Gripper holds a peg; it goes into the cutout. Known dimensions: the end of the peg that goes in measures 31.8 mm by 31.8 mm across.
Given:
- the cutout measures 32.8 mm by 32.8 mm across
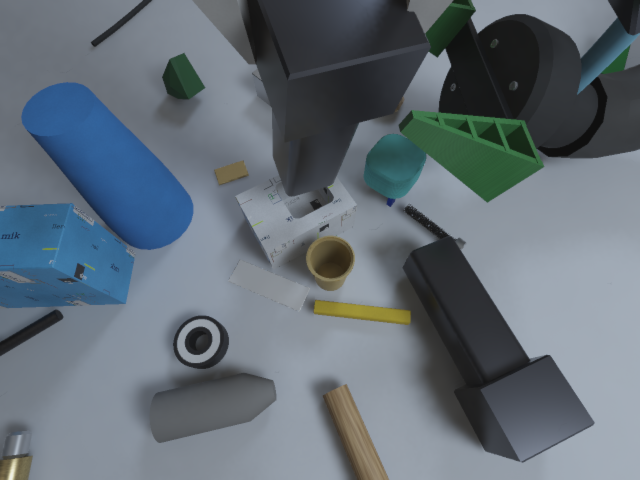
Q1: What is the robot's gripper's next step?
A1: Swing the peg's rear end 7° left and 12° farther from the camera, pivoting on its tip. Twist it 10° counterclockwise, as seen from its rear end. Shift the peg 1.1 mm left and 3.5 mm farther from the camera. Then slide it straight in.
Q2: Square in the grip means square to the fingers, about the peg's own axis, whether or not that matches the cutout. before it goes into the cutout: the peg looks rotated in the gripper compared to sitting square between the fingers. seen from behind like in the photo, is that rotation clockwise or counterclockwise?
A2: counterclockwise
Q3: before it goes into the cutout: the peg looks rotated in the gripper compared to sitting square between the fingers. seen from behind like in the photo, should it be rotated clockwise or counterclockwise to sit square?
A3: clockwise
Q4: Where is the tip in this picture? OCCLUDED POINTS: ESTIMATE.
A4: [303, 168]
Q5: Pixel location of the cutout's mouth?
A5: [304, 192]
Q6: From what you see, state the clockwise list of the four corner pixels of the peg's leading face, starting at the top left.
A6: [273, 153], [317, 141], [333, 183], [288, 196]
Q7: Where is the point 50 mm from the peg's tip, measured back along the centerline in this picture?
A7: [311, 126]
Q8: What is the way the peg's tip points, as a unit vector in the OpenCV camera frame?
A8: [-0.12, 0.22, 0.97]
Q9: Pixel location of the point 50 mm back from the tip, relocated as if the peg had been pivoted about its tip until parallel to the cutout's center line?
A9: [297, 108]
